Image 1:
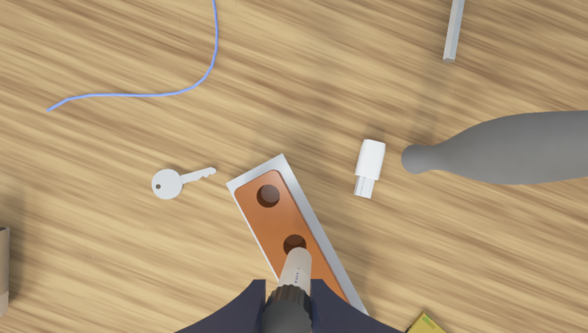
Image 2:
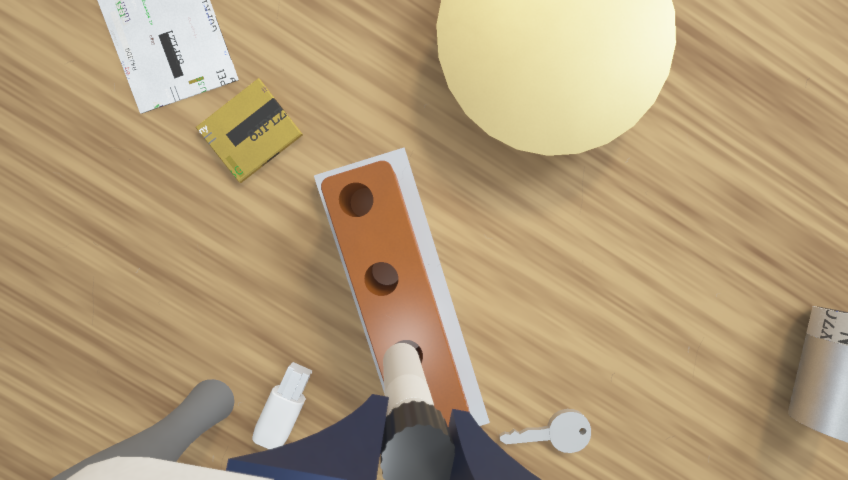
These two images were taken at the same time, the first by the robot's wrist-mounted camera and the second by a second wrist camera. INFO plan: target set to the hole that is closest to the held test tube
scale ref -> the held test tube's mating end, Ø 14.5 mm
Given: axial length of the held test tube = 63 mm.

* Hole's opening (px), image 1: (294,246)
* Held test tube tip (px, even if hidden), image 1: (299,259)
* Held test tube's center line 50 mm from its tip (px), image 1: (289,305)
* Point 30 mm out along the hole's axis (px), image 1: (296,263)
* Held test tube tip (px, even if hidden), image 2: (400,359)
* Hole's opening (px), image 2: (406,356)
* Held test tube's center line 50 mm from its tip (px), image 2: (413,430)
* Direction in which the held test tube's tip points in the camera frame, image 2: [-0.14, -0.05, 0.99]
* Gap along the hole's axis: 13.9 mm
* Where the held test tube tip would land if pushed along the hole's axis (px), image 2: (402,347)
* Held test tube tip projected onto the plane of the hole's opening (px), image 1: (298,251)
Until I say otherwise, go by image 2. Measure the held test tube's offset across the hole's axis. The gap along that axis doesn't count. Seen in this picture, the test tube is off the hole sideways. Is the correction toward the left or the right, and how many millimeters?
Toward the right, 2.1 mm
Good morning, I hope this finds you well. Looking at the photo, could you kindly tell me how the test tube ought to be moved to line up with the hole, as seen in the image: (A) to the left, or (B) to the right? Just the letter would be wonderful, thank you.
B
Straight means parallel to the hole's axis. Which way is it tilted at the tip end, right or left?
left
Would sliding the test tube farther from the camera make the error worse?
No
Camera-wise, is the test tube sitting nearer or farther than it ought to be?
nearer
